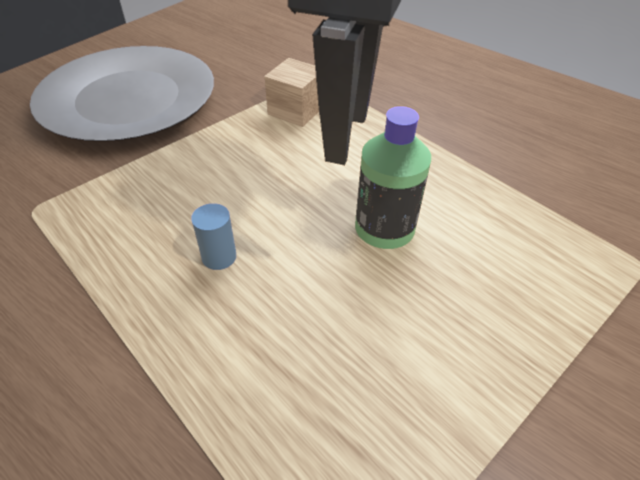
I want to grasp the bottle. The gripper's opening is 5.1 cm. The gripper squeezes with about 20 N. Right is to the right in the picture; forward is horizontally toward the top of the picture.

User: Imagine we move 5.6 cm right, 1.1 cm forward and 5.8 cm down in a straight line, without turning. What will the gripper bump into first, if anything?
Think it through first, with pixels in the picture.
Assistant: Path of the gripper's tip: [346, 140] to [406, 188]
Height above the table: 15.6 cm to 9.9 cm
After 6.5 cm, a finger hits the bottle at [394, 154].
Answer: The bottle
